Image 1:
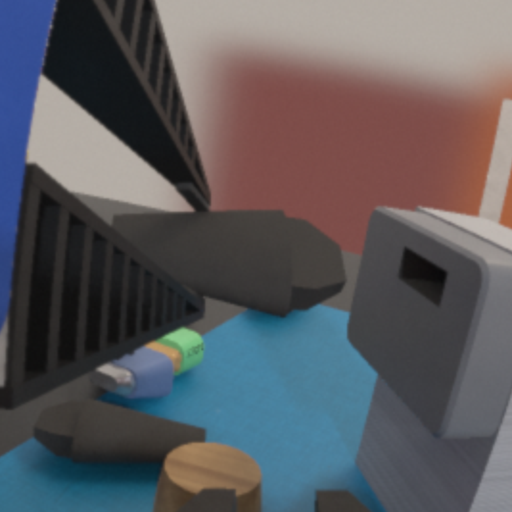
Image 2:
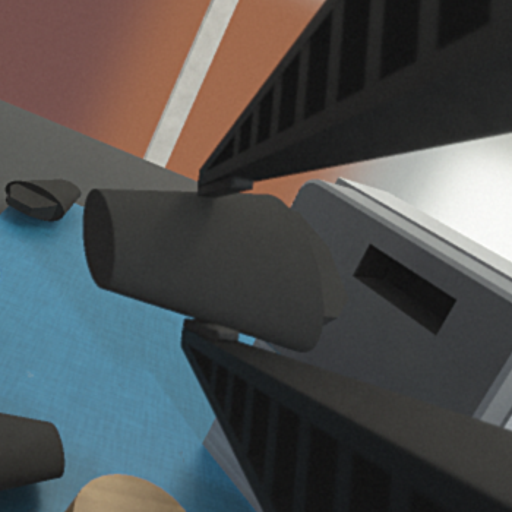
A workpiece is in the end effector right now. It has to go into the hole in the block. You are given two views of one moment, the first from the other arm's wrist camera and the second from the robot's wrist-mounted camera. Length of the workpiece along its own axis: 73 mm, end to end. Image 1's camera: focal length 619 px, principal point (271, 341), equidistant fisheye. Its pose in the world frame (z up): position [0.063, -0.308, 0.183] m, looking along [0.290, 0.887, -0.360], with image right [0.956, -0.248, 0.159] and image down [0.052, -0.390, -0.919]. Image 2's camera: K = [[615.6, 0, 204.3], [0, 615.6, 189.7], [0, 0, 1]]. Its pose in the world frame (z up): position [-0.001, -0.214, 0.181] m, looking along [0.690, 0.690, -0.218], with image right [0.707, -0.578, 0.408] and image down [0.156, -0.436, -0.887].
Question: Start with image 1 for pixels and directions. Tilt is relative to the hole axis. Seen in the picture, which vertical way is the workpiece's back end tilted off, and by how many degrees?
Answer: Up, 2°
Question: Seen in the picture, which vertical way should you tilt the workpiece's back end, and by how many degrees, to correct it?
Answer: Down, 2°
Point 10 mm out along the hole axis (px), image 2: (383, 285)
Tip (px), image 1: (340, 268)
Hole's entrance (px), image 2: (401, 287)
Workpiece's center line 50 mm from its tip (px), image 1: (184, 249)
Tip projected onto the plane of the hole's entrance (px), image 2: (379, 281)
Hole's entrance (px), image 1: (421, 275)
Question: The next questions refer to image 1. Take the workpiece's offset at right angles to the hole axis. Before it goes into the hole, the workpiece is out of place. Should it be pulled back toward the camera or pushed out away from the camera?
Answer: Pulled back
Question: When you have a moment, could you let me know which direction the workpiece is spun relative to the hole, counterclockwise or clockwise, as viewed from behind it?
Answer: Clockwise
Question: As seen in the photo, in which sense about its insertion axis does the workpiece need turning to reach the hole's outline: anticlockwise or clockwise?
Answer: anticlockwise
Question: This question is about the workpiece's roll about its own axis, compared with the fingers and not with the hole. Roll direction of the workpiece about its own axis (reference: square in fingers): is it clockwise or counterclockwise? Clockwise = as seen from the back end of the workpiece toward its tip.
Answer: Counterclockwise
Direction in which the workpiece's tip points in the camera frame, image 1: [0.97, 0.09, 0.23]
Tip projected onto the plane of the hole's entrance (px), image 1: (410, 275)
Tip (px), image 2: (330, 276)
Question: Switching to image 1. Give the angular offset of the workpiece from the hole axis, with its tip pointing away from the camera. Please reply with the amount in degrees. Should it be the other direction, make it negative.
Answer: -4
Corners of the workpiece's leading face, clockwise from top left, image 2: (313, 256), (328, 246), (348, 298), (332, 307)
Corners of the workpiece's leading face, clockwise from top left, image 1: (340, 245), (346, 280), (341, 292), (334, 256)
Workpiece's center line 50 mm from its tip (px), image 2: (187, 252)
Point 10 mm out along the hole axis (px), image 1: (394, 271)
